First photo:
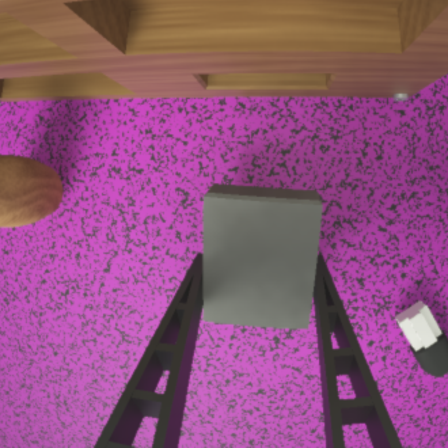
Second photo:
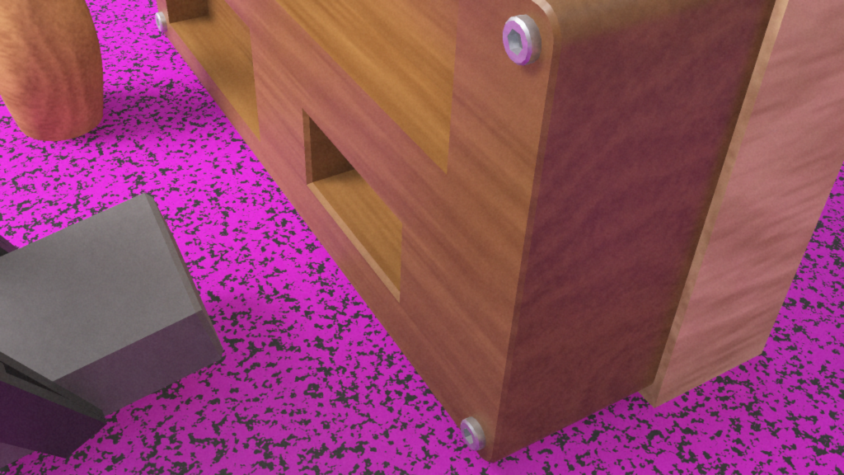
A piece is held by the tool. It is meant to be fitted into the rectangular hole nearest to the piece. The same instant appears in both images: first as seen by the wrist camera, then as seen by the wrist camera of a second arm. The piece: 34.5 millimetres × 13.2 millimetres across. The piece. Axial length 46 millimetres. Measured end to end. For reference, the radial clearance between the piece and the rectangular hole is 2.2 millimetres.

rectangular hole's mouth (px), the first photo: [265, 82]
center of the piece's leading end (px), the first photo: [264, 191]
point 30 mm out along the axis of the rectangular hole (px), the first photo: [265, 182]
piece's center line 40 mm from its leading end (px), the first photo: [257, 303]
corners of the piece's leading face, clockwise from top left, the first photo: [214, 183], [315, 190], [319, 200], [207, 192]
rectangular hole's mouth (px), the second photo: [349, 201]
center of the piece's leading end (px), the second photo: [186, 269]
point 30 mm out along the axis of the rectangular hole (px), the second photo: [200, 250]
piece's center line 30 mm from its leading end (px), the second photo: [27, 344]
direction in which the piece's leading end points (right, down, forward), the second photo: [0.88, -0.43, 0.20]
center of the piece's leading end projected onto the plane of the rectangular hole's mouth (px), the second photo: [348, 216]
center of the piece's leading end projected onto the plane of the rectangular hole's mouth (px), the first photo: [264, 85]
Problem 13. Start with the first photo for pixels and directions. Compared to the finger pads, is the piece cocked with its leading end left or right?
right
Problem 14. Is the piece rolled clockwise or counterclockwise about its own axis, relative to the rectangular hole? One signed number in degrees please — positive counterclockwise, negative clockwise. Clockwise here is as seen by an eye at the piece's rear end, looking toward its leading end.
0
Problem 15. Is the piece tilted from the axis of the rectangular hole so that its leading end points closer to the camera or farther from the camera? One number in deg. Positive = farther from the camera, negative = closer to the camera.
-13
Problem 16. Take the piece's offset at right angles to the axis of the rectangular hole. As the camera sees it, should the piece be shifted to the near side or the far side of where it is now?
the near side
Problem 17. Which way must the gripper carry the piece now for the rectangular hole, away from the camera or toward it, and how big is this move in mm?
Toward the camera, 3.9 mm.
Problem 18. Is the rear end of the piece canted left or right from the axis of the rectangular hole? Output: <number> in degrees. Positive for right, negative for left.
-3
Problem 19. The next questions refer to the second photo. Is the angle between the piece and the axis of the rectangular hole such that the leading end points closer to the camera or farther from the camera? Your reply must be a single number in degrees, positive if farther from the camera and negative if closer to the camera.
-12
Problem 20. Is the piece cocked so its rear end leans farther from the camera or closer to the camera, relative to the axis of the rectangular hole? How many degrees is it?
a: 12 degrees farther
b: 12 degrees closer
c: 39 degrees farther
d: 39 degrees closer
a
